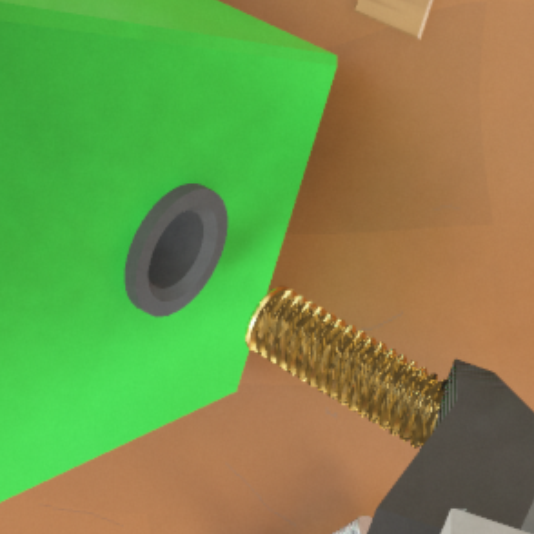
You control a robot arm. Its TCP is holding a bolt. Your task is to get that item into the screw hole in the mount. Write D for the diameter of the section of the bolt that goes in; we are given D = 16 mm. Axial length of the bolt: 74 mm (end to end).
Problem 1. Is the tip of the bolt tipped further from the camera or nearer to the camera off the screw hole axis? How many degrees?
Nearer, 1°
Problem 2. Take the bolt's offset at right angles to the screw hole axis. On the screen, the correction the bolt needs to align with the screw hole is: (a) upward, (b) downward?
(a) upward
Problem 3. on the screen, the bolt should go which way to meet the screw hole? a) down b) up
b
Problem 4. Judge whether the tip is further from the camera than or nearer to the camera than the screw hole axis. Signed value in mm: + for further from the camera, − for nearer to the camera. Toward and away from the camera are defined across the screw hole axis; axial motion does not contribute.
15
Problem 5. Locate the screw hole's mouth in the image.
[184, 254]
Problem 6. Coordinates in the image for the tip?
[266, 316]
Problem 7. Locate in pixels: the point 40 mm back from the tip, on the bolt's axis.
[424, 410]
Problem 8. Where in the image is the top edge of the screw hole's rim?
[204, 217]
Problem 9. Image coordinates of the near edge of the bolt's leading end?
[253, 310]
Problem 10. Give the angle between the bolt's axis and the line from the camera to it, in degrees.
67°
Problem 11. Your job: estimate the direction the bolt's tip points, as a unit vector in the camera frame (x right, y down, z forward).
[-0.85, -0.50, 0.19]
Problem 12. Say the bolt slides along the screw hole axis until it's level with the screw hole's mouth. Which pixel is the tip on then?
[208, 285]
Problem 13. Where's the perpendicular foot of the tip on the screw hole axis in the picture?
[246, 287]
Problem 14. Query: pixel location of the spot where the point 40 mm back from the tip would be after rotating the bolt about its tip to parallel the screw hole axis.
[427, 403]
